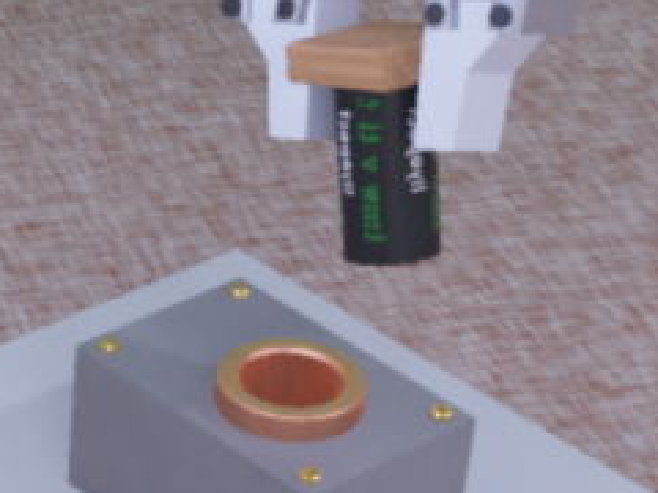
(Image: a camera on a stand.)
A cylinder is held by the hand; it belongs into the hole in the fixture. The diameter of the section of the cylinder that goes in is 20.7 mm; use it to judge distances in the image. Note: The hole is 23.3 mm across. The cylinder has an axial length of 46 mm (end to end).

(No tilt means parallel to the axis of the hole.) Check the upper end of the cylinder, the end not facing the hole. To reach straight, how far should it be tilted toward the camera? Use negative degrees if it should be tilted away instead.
14.9°
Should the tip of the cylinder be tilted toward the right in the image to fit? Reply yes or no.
no
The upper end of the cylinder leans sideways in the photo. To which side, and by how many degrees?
Left, 10.2°
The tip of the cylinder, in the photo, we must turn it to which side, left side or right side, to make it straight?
left
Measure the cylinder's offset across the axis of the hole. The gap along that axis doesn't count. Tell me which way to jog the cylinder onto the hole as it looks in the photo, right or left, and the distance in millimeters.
Left, 18.1 millimeters
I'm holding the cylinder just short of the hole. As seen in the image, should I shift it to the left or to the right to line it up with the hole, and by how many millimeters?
To the left, 18.1 mm
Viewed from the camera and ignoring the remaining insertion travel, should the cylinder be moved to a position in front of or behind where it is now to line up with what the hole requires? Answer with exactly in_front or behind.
behind
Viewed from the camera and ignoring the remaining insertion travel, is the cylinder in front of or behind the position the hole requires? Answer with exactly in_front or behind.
in_front
